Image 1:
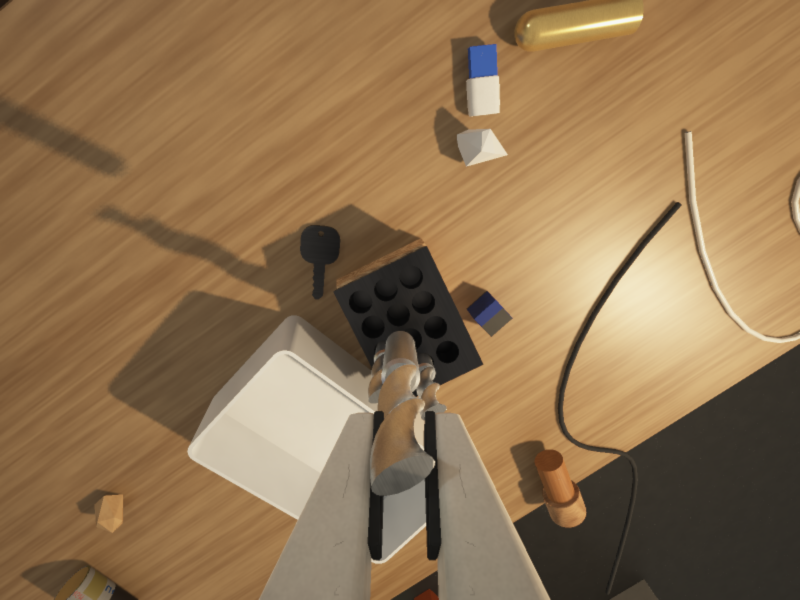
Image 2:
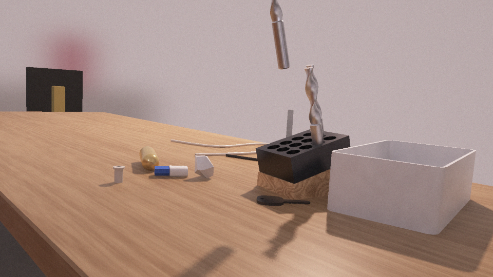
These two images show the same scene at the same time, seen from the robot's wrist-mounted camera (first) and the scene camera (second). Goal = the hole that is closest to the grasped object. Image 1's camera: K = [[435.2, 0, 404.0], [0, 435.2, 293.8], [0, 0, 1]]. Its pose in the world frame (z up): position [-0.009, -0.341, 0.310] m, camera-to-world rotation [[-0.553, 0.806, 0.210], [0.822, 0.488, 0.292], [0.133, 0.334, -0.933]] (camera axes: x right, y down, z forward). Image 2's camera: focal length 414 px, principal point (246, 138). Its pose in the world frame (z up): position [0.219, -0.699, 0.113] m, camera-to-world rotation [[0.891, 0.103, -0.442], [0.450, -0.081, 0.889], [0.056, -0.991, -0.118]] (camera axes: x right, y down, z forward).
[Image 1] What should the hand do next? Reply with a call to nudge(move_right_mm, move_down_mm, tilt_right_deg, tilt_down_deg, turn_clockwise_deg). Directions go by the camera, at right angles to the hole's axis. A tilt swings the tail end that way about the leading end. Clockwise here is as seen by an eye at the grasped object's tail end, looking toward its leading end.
nudge(-0.5, 0.0, 0, 0, 0)
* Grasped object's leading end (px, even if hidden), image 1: (400, 344)
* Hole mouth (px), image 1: (398, 314)
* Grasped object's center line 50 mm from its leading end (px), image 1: (400, 377)
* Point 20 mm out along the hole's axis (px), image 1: (398, 319)
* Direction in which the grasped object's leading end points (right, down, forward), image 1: [-0.01, -0.10, 0.99]
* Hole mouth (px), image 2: (295, 144)
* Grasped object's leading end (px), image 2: (284, 68)
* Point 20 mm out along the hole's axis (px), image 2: (293, 128)
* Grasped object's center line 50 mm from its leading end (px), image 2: (277, 21)
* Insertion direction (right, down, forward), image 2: [0.17, 0.95, 0.25]
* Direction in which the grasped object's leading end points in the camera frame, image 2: [0.17, 0.95, 0.26]
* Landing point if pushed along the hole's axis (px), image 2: (295, 144)
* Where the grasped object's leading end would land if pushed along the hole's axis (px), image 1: (398, 314)
